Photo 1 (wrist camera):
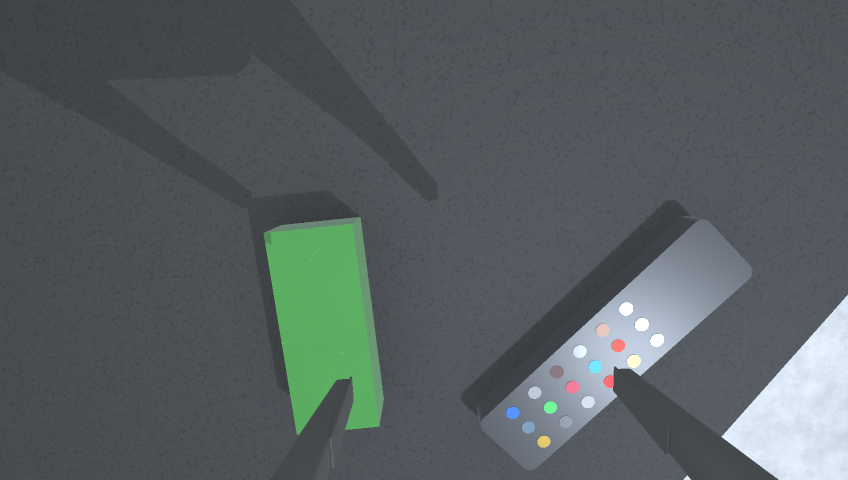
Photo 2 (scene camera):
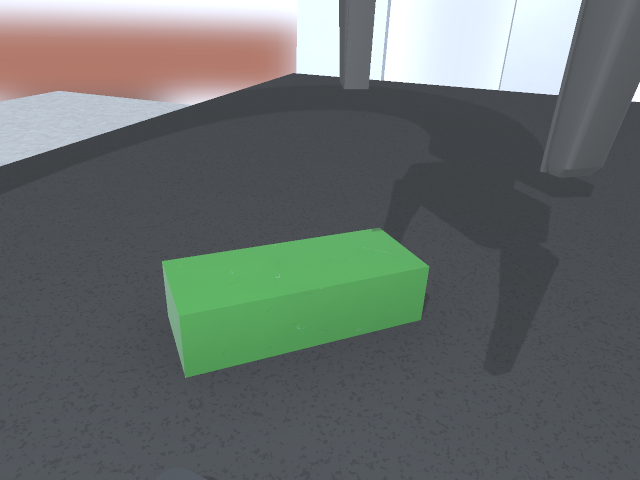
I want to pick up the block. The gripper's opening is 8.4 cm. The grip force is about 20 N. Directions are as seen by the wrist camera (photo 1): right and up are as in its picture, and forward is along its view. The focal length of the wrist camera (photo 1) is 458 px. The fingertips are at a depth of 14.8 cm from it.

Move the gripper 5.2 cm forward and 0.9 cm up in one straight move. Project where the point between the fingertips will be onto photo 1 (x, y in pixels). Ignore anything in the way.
(467, 326)

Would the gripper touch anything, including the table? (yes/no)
no
